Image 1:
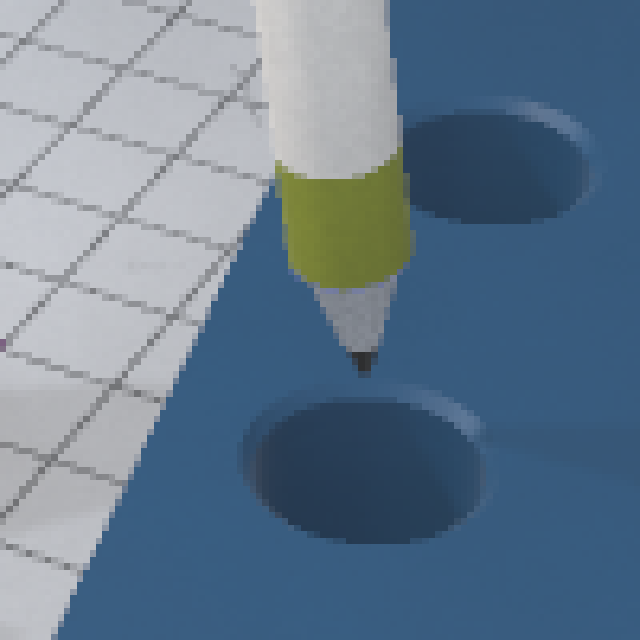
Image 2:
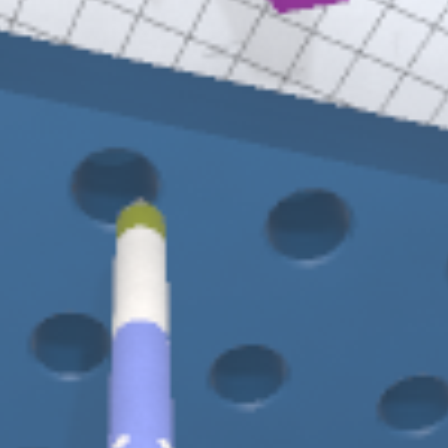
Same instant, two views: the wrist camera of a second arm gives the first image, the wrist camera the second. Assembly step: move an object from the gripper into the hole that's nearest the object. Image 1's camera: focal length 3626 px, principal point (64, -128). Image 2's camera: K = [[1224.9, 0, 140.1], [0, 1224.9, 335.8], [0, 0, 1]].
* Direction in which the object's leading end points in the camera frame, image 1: [0.14, 0.84, 0.52]
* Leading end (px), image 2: (140, 199)
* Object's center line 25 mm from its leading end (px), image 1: (330, 90)
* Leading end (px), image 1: (364, 370)
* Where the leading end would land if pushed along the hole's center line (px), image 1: (363, 418)
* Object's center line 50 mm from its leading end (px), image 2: (140, 334)
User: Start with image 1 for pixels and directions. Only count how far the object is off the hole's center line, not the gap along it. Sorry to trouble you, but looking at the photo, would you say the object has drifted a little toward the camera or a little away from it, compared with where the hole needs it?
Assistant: away
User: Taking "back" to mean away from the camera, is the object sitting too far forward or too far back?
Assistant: too far back
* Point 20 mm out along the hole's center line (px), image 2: (118, 247)
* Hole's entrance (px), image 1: (369, 459)
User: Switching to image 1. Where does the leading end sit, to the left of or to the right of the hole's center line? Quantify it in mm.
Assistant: Left, 0.6 mm
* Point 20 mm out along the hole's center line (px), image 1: (377, 230)
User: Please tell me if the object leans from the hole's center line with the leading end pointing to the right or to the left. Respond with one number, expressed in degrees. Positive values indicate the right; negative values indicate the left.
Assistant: 7
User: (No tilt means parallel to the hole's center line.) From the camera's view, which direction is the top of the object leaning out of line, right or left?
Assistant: Left
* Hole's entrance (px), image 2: (115, 190)
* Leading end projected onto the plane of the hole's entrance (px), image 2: (139, 187)
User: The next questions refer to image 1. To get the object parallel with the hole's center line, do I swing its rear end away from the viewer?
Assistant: Yes
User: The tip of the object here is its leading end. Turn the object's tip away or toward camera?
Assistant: toward
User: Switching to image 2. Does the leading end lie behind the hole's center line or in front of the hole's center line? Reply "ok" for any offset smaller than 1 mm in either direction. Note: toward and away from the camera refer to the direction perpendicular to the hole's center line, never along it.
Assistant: ok
